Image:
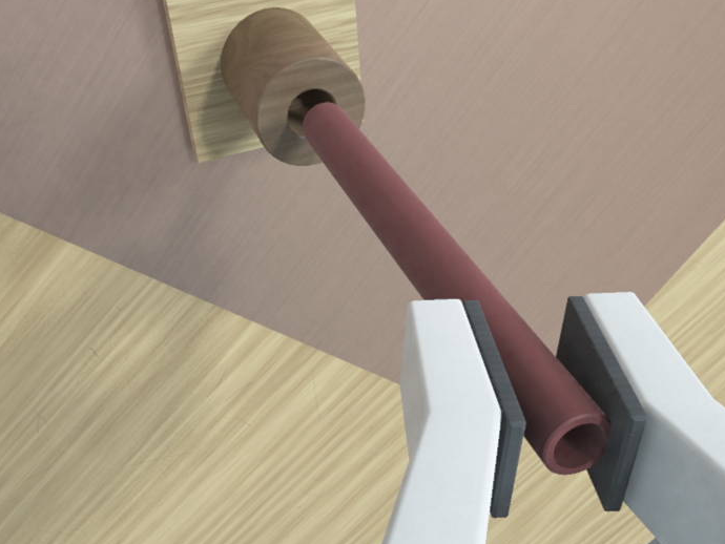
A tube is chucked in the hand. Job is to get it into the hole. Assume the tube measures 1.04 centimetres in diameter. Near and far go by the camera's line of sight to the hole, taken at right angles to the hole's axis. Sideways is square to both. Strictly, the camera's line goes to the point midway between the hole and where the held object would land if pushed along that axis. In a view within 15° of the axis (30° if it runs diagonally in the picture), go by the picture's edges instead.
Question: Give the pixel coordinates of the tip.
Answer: (324, 125)
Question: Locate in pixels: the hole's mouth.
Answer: (311, 114)
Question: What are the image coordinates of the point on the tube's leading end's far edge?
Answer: (337, 141)
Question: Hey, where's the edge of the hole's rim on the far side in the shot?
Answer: (324, 131)
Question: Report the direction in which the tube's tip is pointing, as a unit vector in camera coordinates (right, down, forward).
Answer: [-0.27, -0.56, 0.78]
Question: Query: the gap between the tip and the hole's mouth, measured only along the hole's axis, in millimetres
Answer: 7 mm
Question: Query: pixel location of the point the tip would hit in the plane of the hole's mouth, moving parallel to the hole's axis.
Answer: (314, 111)
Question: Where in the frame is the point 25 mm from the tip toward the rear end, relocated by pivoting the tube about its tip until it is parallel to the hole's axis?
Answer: (364, 177)
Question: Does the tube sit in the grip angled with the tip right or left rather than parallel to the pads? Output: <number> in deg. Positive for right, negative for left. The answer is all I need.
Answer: -11
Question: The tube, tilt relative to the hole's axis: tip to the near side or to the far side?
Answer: Far side
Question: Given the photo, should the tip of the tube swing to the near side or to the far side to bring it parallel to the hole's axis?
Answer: Near side
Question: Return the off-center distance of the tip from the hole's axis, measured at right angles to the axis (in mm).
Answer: 1 mm
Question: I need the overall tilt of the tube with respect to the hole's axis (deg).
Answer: 4°
